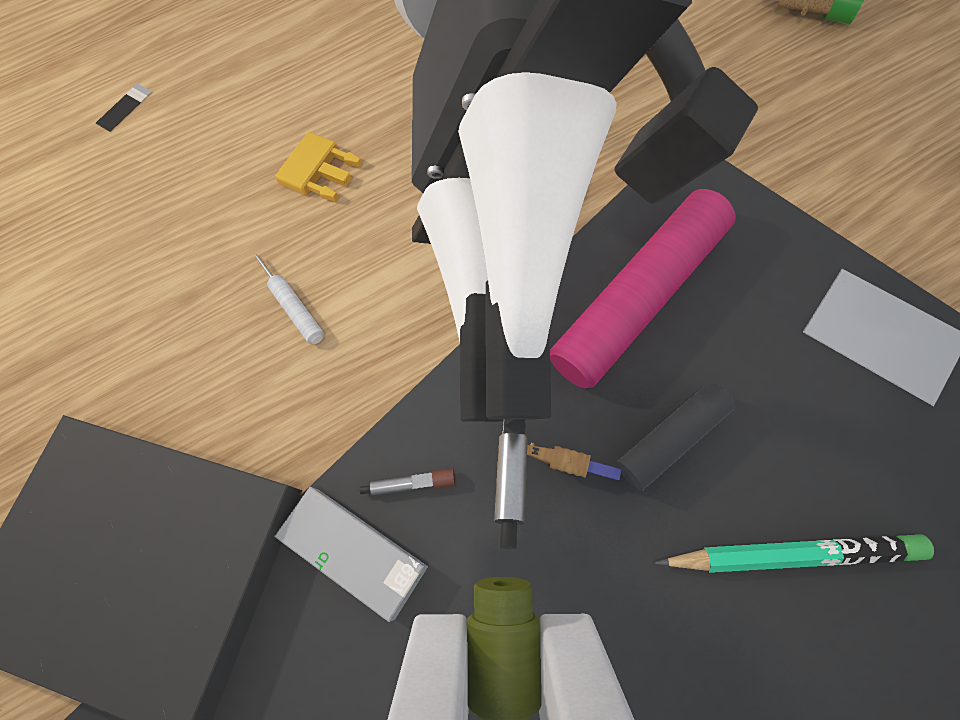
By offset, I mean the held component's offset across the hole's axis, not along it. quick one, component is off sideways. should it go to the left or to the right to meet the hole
to the left
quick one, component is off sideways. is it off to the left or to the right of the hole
to the right
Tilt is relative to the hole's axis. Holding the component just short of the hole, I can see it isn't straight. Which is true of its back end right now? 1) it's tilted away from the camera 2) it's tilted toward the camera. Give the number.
1
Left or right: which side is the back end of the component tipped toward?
Right
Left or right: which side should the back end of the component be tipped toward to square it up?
Left
